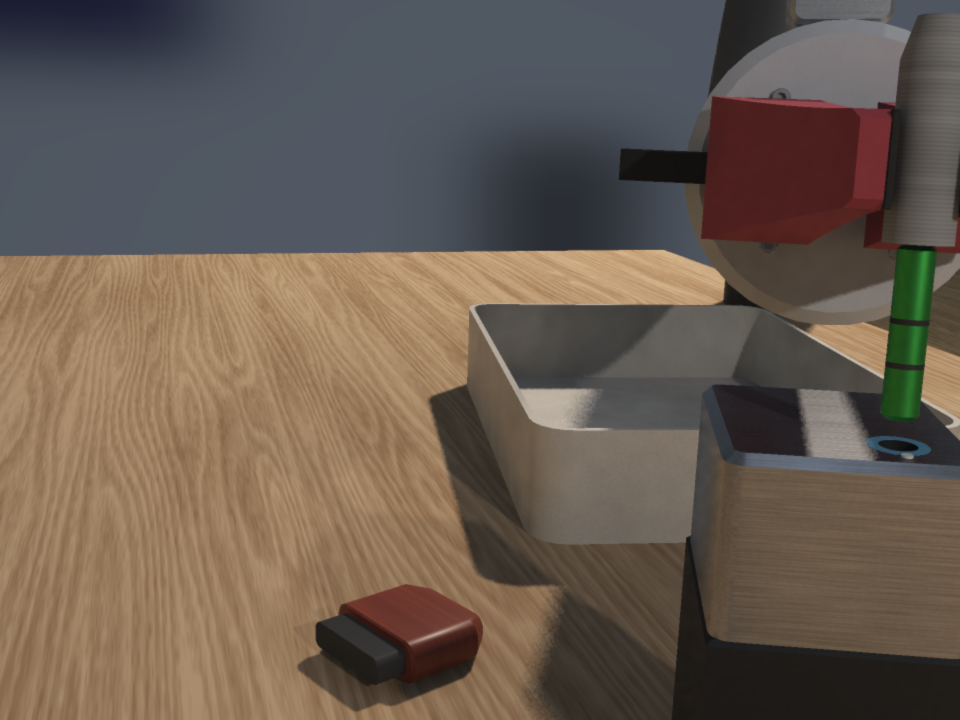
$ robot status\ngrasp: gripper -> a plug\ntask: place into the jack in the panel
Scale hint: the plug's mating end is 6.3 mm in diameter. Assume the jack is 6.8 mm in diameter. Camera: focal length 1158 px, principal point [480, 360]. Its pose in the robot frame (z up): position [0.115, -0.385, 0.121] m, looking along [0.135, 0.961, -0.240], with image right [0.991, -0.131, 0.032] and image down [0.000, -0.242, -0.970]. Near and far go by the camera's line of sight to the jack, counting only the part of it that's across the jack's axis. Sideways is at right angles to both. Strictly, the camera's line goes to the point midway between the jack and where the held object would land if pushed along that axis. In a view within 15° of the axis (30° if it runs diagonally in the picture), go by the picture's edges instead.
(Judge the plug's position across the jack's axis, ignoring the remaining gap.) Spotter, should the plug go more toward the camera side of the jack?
No

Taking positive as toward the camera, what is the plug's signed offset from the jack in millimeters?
+3.4 mm

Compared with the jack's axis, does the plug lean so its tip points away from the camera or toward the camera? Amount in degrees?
Toward, 5.2°

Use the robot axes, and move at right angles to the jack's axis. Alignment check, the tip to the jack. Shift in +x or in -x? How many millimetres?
+x, 2.0 mm
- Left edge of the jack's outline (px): [877, 443]
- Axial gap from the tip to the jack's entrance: 5.7 mm

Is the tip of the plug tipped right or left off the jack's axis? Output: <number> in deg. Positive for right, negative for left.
0.9
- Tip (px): [899, 419]
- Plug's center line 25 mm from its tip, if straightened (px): [916, 275]
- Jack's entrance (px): [898, 445]
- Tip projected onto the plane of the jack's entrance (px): [895, 450]

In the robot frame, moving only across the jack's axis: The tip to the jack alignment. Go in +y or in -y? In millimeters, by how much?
+y, 2.8 mm
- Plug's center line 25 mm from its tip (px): [914, 273]
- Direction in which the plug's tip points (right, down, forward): [-0.05, 0.99, 0.15]
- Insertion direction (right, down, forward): [-0.03, 0.97, 0.24]
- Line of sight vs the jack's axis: 73.7°

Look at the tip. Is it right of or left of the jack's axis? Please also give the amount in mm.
Left, 0.4 mm

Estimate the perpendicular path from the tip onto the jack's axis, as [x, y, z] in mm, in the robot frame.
[2.0, 2.8, 0.0]

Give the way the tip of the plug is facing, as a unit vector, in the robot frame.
[-0.03, -0.09, -1.00]
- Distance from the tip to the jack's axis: 3.4 mm
